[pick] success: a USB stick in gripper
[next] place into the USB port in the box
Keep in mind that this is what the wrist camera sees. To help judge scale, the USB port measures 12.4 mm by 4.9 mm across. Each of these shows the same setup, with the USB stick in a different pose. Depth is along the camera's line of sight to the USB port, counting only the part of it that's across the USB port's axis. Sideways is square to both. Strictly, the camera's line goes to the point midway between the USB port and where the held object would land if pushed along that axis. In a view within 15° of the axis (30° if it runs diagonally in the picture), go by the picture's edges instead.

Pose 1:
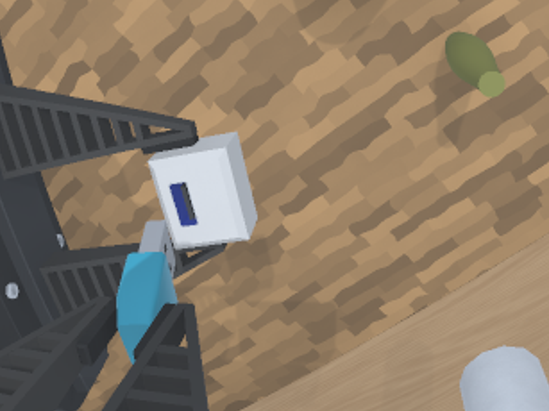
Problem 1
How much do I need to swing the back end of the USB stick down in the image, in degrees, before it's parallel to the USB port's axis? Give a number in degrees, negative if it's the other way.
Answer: -11

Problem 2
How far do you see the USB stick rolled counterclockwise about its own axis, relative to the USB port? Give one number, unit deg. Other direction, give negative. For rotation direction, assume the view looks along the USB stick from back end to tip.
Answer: -9

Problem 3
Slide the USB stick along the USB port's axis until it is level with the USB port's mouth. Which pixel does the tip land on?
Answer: (193, 193)

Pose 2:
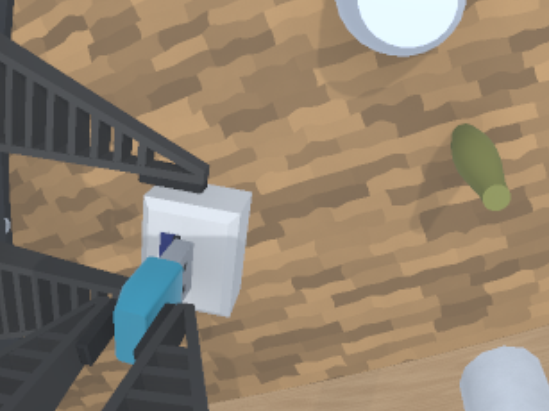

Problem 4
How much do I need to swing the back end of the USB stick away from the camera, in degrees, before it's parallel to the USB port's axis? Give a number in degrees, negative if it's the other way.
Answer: -2

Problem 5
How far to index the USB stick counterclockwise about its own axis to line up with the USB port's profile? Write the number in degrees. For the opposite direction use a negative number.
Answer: 0

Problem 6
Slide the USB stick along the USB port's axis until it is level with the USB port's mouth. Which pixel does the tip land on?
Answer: (183, 263)

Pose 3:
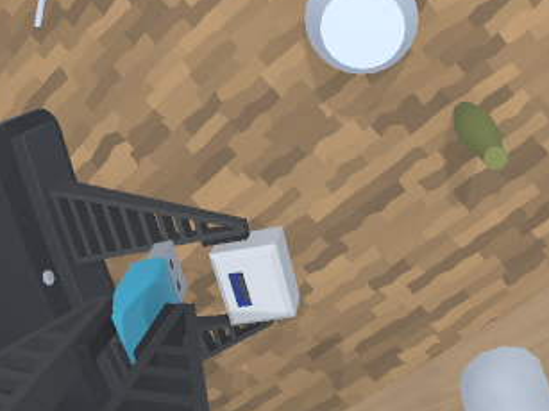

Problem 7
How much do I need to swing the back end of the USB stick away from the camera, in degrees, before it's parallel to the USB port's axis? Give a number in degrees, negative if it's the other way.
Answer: 4

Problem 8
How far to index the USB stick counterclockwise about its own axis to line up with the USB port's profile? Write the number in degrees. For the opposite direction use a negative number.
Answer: 1

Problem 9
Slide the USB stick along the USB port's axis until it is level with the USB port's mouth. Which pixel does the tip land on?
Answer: (219, 196)

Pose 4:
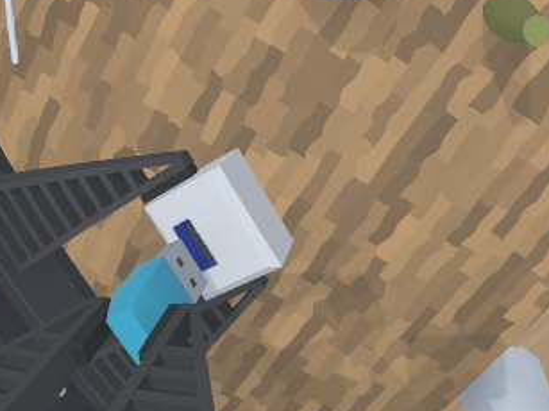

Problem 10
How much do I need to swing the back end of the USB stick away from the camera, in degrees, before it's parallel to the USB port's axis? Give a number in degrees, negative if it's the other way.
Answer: 2

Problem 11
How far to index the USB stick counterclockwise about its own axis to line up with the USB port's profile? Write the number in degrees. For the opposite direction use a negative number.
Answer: 2

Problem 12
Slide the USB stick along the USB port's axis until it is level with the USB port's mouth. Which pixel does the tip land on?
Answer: (192, 256)

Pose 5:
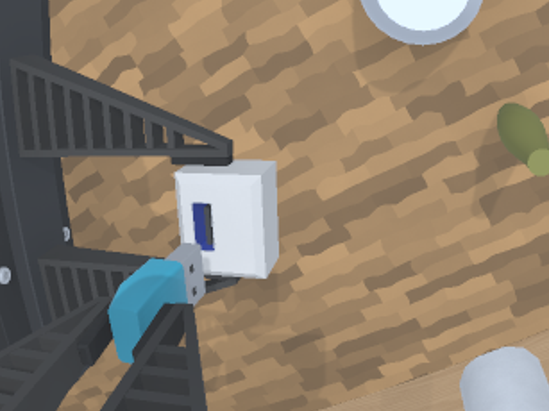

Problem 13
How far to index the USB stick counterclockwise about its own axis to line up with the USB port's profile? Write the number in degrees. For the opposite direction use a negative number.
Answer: 0

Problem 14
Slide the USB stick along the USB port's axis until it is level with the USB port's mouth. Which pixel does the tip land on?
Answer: (215, 243)

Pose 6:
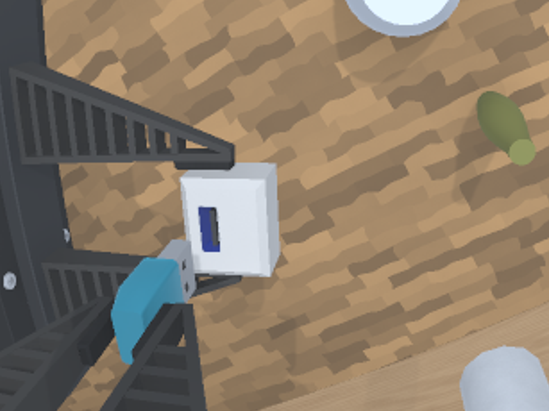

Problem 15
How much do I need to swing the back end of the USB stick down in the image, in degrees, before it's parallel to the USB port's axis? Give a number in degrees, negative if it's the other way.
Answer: 0

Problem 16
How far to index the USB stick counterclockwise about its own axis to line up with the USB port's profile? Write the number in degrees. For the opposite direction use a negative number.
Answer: 0

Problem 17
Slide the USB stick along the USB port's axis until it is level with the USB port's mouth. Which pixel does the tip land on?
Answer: (209, 229)
